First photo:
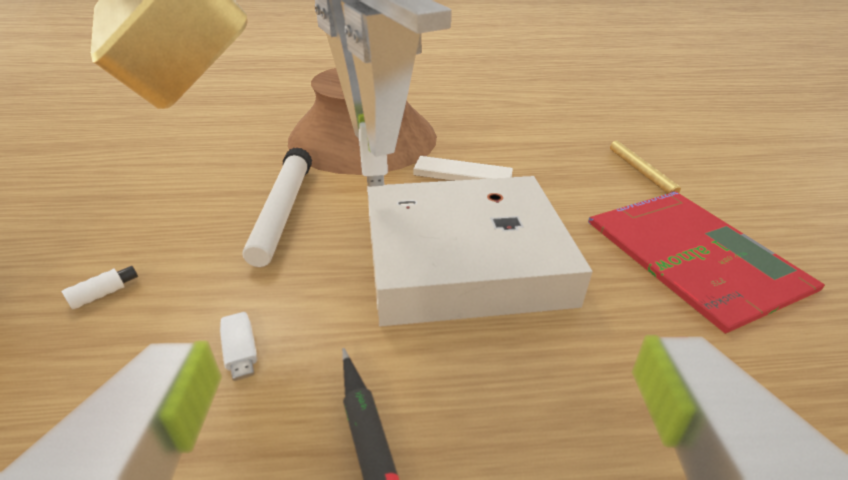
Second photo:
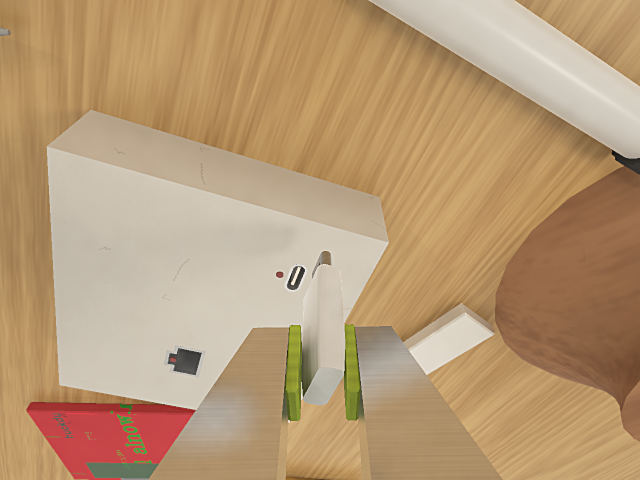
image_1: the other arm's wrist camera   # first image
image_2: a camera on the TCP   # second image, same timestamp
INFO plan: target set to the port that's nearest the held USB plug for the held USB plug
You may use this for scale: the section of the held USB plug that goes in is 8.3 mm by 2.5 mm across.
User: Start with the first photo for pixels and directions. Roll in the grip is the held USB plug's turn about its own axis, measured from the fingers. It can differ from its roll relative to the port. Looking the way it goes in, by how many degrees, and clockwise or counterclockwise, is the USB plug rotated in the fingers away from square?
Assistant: It's rotated 19° clockwise away from square.

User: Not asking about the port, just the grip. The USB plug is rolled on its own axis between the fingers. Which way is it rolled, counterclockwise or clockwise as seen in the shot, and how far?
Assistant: Clockwise, 19°

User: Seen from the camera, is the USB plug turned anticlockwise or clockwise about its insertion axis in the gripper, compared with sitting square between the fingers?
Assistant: Clockwise

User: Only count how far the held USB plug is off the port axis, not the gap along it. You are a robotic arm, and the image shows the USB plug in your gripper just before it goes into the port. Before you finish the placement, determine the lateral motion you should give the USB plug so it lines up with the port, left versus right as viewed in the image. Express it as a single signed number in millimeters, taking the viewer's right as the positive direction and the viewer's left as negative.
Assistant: +15.3 mm
